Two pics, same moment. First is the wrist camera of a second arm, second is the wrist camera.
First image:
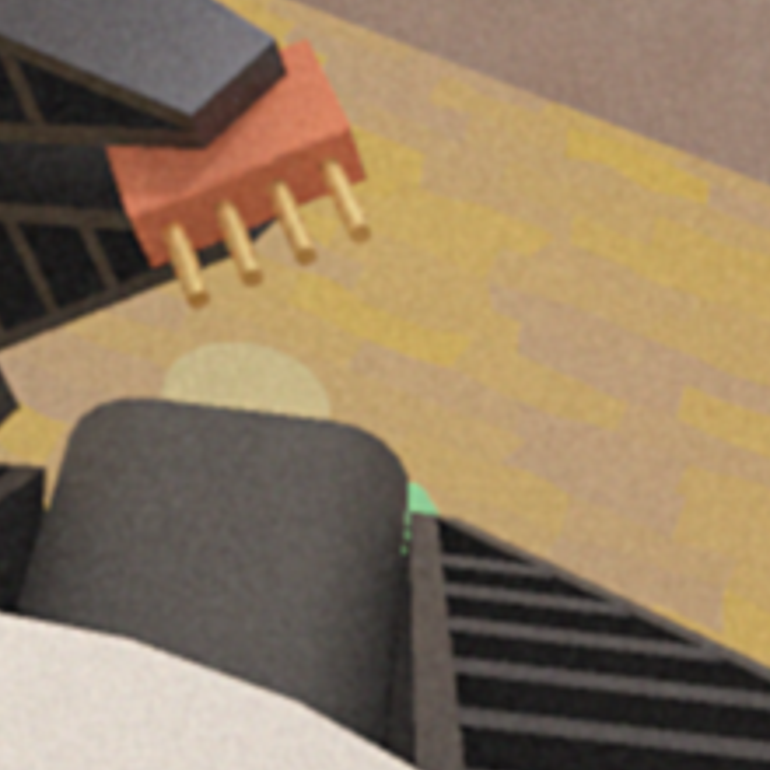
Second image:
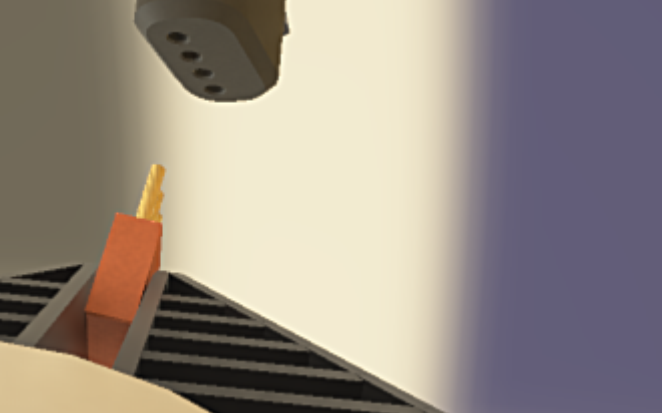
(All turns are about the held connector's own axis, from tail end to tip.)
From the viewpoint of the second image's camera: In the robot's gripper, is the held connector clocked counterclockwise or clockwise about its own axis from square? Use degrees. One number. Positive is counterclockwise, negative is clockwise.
-1.2
